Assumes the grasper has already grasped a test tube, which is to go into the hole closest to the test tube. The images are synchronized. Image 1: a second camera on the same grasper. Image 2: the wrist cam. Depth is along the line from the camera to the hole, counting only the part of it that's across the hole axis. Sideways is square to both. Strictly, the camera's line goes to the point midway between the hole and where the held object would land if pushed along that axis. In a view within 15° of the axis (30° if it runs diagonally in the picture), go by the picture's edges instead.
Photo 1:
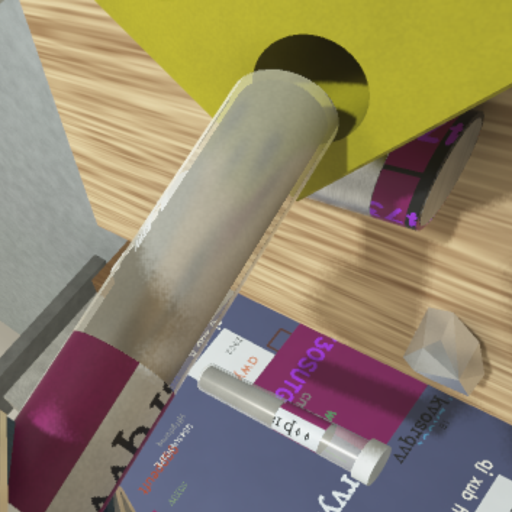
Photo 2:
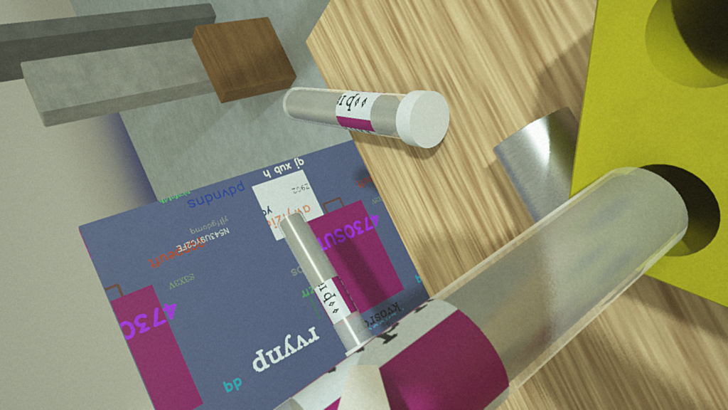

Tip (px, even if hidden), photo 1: (283,111)
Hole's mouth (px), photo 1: (306,93)
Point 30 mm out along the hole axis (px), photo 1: (219,192)
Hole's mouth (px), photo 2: (662,211)
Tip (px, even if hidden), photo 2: (639,207)
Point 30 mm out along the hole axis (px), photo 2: (601,256)
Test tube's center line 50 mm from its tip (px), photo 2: (509,312)
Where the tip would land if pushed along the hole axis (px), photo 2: (645,203)
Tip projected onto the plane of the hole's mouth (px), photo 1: (291,102)
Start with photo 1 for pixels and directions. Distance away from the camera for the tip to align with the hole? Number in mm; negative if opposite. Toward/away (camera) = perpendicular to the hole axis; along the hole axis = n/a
-4
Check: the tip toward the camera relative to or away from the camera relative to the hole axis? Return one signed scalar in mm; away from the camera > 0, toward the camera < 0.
4
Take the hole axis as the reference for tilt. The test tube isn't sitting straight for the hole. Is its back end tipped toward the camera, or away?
Away
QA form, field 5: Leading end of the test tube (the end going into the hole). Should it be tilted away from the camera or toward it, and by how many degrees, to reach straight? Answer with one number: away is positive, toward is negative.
4°
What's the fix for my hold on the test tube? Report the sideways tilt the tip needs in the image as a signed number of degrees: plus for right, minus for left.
8°
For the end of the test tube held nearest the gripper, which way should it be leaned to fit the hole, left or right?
left
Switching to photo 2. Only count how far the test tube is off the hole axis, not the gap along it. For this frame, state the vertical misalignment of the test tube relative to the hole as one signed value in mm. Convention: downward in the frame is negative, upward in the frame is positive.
+4 mm
